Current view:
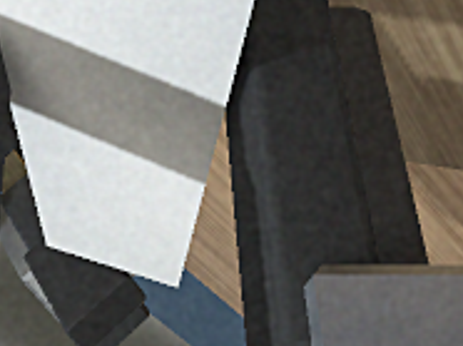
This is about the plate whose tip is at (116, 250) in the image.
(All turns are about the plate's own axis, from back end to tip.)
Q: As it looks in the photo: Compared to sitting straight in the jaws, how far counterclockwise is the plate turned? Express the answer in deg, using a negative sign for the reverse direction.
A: -17
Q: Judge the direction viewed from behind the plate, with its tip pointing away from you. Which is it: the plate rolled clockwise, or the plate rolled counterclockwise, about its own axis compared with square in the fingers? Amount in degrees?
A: clockwise, 17°
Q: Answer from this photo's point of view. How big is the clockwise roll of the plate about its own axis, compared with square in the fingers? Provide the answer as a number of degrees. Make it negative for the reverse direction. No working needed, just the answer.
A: +17
